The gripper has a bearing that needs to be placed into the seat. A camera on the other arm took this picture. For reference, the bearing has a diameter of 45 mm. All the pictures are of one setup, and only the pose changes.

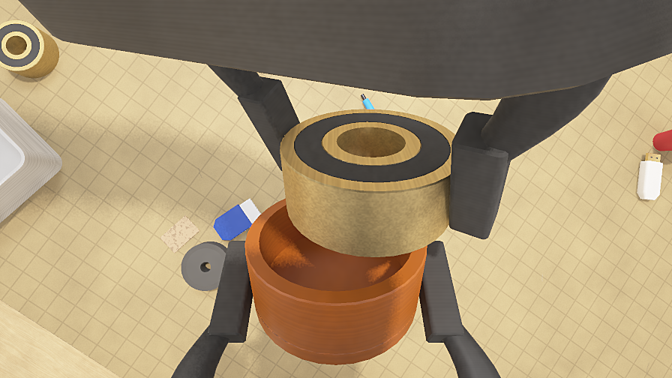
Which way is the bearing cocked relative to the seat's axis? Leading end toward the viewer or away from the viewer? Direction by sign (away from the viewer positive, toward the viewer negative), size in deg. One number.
+3.5

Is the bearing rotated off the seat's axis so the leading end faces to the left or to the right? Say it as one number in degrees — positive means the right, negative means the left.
+0.5
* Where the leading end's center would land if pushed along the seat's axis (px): (365, 233)
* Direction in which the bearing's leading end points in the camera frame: [0.01, 0.83, 0.56]
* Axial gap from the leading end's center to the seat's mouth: 12.4 mm

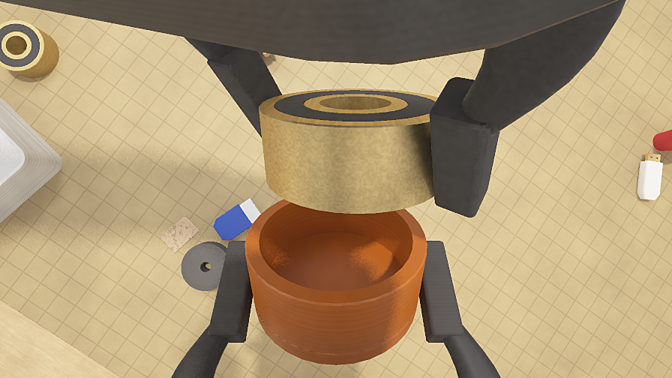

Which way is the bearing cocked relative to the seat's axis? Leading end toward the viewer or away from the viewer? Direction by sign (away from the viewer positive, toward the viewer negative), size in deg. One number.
-5.4

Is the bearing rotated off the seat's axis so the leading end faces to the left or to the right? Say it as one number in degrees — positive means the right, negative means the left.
+0.5

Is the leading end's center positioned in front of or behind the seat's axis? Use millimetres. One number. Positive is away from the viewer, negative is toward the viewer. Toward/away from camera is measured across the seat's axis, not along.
-2.0
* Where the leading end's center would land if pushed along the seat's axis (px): (351, 237)
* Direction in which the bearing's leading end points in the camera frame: [0.01, 0.91, 0.42]
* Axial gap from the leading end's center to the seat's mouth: 21.8 mm

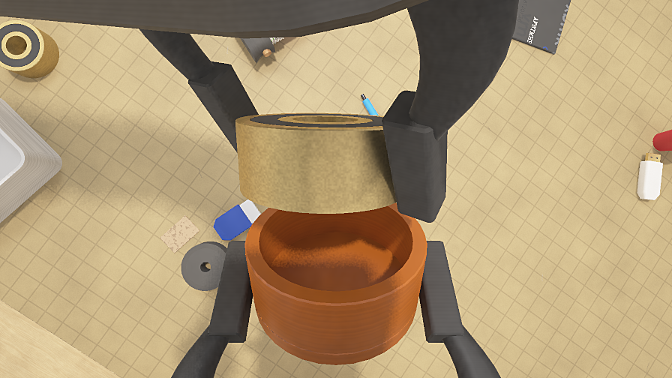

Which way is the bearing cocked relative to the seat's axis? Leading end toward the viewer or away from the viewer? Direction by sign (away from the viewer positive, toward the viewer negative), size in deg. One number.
-13.6

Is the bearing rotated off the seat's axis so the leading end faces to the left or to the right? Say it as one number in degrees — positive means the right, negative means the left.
-1.3

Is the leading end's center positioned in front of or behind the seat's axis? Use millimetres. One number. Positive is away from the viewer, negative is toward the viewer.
+0.7
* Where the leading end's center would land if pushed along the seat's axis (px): (325, 231)
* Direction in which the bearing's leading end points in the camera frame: [-0.02, 0.96, 0.29]
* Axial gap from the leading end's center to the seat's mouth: 16.4 mm
